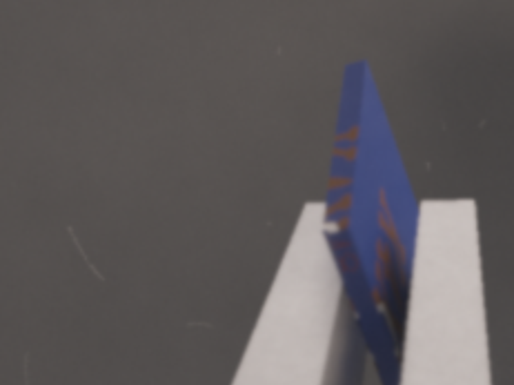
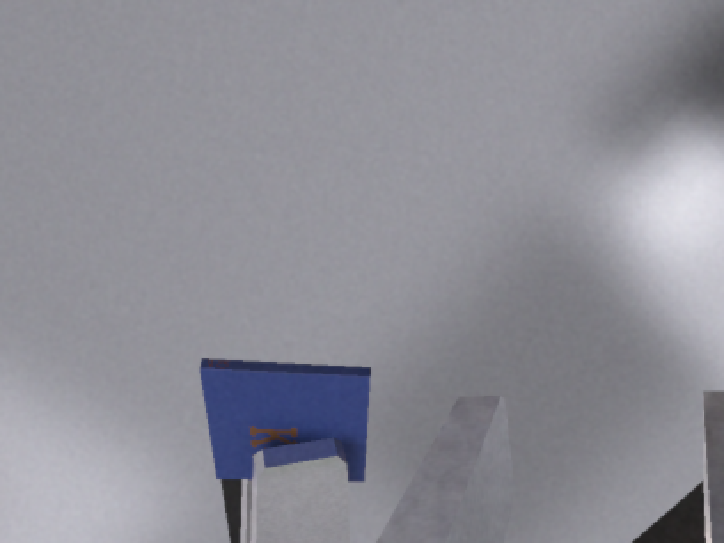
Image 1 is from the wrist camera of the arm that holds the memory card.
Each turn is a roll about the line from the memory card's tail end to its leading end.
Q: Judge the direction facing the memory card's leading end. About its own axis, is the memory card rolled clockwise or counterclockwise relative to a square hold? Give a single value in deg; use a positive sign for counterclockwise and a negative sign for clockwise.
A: -14
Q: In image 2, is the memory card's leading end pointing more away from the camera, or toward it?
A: Toward
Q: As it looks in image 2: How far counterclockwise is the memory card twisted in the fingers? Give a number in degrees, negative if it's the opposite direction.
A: -14
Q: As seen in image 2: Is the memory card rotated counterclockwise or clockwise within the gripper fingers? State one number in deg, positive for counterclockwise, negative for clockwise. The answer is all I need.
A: -14
